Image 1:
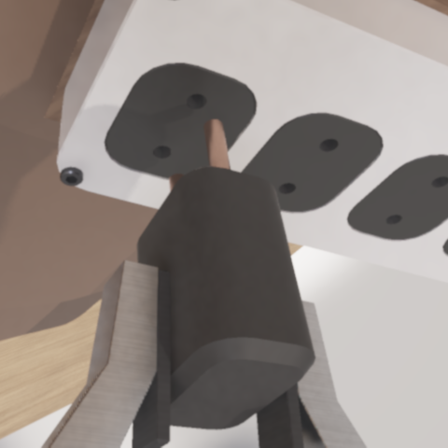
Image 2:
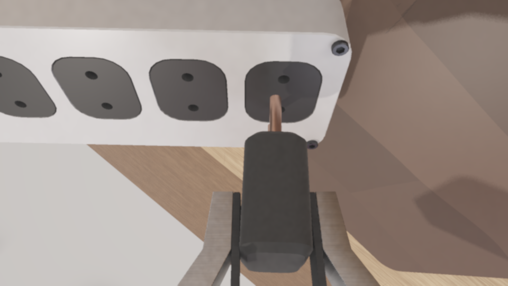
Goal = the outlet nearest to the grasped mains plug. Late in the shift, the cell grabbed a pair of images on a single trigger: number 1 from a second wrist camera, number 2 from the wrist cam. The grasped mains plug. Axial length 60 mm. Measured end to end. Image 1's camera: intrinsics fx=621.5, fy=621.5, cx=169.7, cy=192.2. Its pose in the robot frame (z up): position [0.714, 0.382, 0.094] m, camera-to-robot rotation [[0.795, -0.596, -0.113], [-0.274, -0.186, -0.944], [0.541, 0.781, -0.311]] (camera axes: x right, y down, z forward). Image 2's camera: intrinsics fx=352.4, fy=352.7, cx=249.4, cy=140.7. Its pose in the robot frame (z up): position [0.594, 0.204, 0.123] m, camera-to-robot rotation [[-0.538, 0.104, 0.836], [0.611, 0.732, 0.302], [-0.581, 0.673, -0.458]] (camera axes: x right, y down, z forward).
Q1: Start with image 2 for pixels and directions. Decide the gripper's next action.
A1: Tilt the grasped mains plug's rear end 3° towards the camera, pivoting on its tip. Shift the grasped mains plug 3 mm right and 1 mm towards the camera. Then slide it straight in.
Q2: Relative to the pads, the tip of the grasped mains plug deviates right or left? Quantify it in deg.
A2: 2° right
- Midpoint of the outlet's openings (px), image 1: (178, 128)
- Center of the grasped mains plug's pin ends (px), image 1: (194, 152)
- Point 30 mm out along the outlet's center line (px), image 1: (184, 228)
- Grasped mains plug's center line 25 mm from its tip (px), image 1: (205, 237)
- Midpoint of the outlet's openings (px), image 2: (281, 95)
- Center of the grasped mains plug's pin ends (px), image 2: (274, 111)
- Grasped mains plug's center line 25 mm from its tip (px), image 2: (274, 166)
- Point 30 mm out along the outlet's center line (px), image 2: (284, 157)
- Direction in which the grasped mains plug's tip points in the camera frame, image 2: [0.03, -0.86, 0.51]
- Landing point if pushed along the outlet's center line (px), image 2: (273, 97)
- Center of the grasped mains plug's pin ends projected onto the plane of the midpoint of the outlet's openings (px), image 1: (192, 128)
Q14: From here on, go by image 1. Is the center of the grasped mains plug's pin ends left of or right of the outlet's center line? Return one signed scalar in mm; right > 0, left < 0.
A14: +3
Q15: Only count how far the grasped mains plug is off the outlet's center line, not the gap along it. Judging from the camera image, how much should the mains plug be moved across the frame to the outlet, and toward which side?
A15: 3 mm toward the left
